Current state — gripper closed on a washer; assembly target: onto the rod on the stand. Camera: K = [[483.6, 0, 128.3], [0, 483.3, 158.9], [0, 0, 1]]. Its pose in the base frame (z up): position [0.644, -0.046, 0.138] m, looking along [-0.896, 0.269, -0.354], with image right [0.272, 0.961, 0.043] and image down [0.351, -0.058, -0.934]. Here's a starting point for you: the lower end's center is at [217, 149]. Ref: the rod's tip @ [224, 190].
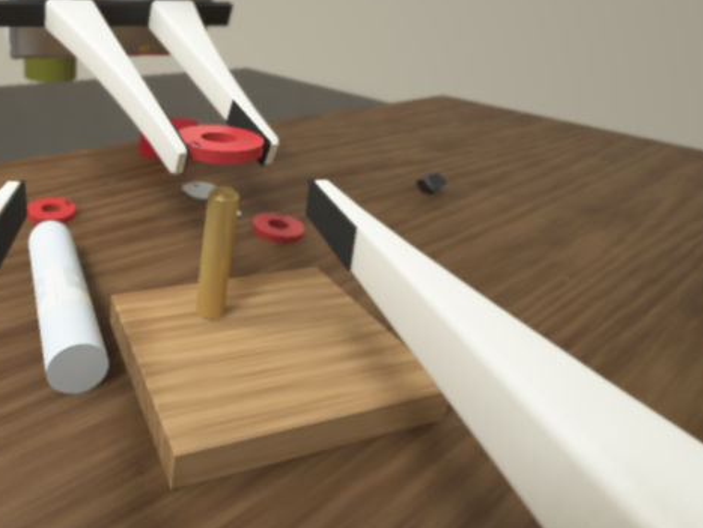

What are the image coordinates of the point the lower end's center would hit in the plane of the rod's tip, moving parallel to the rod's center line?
[213, 191]

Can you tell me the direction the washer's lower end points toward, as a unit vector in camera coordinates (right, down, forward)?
[-0.02, 0.94, 0.34]

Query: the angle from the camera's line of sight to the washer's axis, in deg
72

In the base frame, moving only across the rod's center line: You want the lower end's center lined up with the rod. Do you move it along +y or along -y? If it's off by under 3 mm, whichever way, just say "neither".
+y

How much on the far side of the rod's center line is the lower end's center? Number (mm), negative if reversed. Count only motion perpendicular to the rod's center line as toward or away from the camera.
-1.9

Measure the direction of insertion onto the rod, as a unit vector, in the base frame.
[0.00, 0.00, -1.00]

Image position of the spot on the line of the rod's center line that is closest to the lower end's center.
[229, 149]

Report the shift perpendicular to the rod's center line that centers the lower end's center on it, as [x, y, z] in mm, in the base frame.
[0.2, 4.4, 0.0]
